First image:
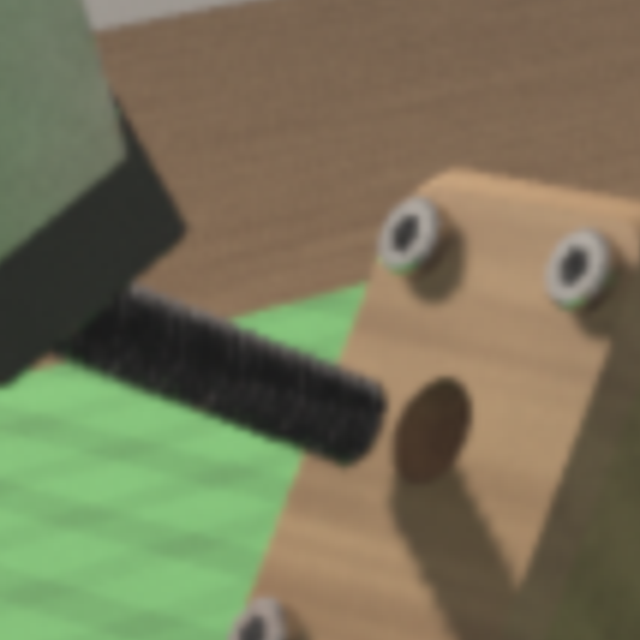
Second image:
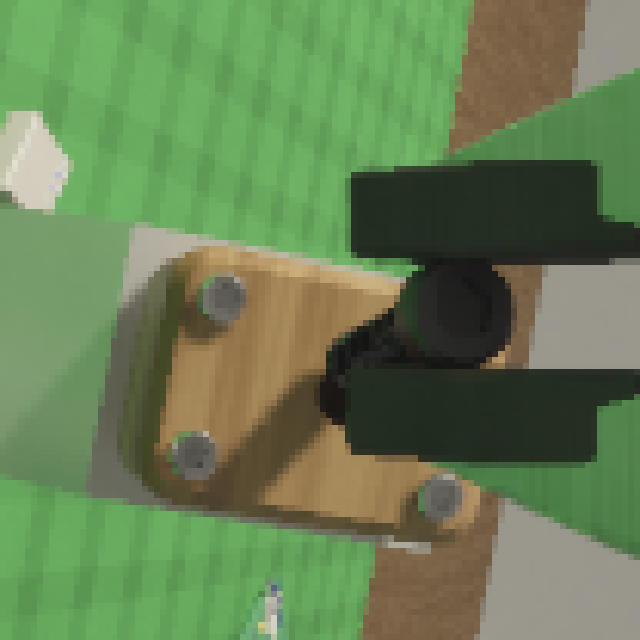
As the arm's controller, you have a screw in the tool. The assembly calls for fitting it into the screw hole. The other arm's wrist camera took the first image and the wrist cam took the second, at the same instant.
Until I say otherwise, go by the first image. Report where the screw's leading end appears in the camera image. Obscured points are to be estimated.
x=360, y=424
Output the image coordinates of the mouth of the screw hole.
x=431, y=431
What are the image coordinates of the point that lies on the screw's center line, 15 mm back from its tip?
x=154, y=344
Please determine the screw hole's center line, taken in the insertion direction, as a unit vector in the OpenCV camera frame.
[0.59, 0.34, 0.73]
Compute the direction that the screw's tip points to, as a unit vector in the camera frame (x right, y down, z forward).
[0.69, 0.33, 0.65]
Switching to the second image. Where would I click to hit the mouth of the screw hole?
x=349, y=395
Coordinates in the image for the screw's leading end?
x=352, y=361
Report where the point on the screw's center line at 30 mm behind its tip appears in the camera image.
x=441, y=319
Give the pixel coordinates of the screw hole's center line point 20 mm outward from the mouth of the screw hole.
x=403, y=402
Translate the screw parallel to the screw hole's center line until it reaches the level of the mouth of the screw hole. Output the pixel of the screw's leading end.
x=346, y=361
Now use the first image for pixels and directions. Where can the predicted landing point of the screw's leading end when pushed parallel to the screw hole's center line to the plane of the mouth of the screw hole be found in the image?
x=391, y=437
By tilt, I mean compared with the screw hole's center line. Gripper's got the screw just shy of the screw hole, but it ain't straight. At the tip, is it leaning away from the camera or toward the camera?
Toward
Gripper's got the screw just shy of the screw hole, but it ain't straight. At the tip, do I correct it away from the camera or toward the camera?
Away
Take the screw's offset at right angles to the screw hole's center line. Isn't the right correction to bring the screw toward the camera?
Yes
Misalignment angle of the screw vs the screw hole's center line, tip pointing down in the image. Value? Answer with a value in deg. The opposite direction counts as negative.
-2
